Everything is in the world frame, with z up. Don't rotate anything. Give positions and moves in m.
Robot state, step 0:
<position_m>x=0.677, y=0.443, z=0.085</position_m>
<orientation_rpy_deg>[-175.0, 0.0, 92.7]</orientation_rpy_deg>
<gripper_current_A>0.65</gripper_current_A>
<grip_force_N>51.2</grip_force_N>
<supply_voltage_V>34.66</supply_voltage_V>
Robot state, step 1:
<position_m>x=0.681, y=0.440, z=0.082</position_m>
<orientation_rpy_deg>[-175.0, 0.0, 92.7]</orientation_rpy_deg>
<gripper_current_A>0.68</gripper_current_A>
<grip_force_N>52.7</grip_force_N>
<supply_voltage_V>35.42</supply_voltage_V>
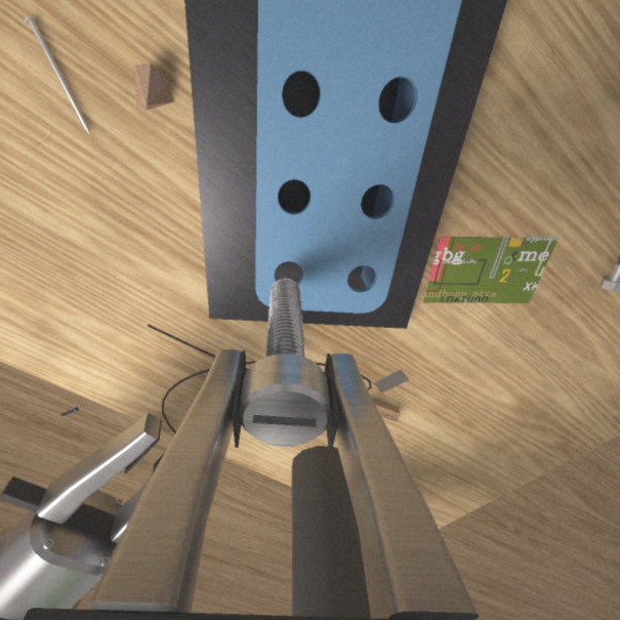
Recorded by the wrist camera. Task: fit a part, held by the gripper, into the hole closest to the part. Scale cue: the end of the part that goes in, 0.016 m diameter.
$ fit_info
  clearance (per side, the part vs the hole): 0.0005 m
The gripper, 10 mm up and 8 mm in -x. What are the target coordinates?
x=0.673, y=0.440, z=0.092
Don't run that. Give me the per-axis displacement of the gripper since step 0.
x=0.004, y=-0.003, z=-0.003
